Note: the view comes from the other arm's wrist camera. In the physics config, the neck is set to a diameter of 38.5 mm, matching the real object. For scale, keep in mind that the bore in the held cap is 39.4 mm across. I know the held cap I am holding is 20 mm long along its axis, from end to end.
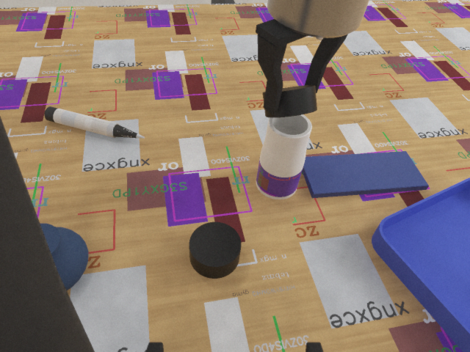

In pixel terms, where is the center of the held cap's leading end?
(291, 113)
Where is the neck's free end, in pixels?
(290, 123)
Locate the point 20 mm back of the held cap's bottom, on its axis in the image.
(288, 88)
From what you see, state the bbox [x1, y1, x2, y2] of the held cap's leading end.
[265, 108, 317, 117]
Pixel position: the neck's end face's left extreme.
(269, 118)
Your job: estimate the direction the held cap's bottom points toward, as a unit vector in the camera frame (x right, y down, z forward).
[0.15, 0.95, 0.26]
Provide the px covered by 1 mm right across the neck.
1.2
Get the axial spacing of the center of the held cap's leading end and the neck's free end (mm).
15 mm
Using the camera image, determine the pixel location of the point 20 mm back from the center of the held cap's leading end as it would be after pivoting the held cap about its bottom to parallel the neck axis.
(295, 93)
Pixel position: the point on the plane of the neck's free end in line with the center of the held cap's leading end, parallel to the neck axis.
(287, 126)
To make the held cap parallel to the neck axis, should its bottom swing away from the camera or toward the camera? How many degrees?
Away, 29°
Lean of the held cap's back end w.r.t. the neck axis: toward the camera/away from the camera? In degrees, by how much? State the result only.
Away, 29°
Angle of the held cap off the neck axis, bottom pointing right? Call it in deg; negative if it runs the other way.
19
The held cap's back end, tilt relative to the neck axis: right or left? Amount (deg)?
Left, 19°
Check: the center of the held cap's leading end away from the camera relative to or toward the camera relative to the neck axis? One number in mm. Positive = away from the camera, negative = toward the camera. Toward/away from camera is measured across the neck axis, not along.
-6
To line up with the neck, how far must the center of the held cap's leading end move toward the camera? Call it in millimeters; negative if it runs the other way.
-6
